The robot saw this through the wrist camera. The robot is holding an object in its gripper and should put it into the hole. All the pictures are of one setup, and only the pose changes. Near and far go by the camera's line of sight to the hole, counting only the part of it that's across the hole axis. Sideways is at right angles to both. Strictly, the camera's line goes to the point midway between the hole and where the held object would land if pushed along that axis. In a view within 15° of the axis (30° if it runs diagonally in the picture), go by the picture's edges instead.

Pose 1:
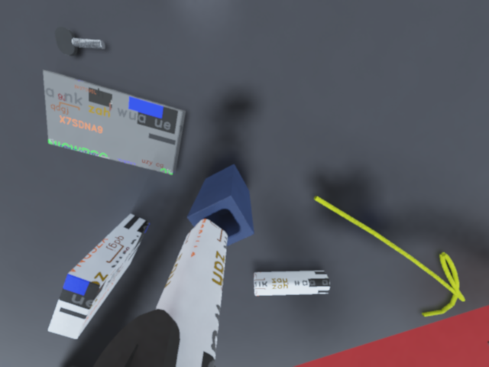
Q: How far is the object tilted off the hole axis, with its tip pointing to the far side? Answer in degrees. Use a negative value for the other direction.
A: 0
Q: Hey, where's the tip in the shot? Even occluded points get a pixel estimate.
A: (207, 235)
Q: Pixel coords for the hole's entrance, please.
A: (221, 226)

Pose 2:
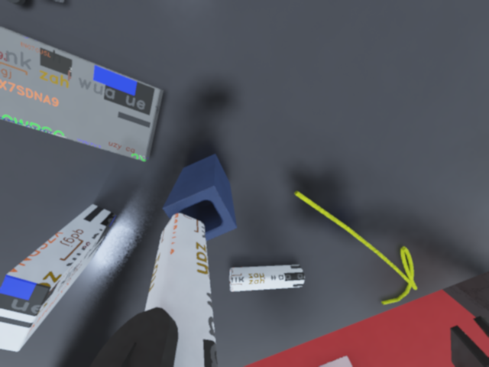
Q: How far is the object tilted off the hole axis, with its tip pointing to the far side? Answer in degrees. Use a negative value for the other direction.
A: 0
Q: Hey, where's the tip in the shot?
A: (183, 229)
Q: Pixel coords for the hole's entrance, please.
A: (201, 219)

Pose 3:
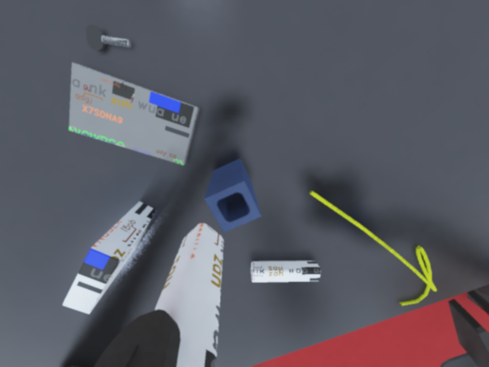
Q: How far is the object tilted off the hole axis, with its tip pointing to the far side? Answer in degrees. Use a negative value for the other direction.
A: +2
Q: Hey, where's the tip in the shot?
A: (203, 240)
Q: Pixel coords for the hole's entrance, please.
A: (233, 208)

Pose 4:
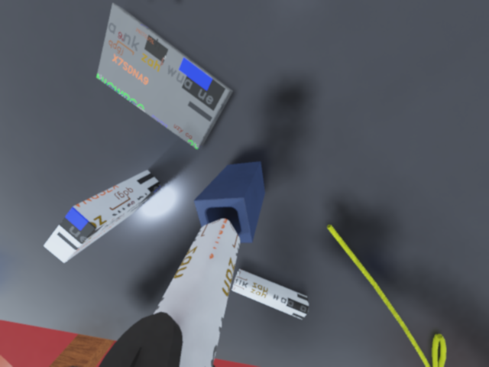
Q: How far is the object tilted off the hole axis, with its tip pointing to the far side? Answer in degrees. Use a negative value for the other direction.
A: +3
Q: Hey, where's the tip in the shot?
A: (220, 234)
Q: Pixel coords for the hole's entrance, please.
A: (223, 222)

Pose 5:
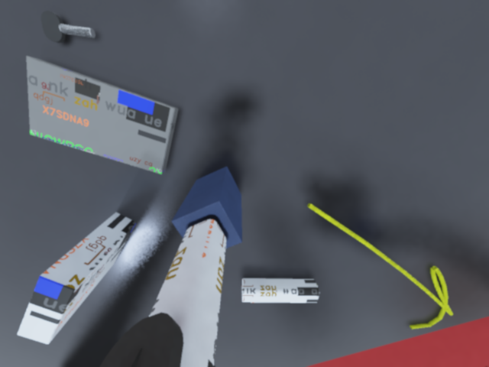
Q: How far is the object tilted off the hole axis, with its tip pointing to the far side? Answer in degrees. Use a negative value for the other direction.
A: 0
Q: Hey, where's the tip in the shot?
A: (206, 235)
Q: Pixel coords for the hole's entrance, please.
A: (207, 232)
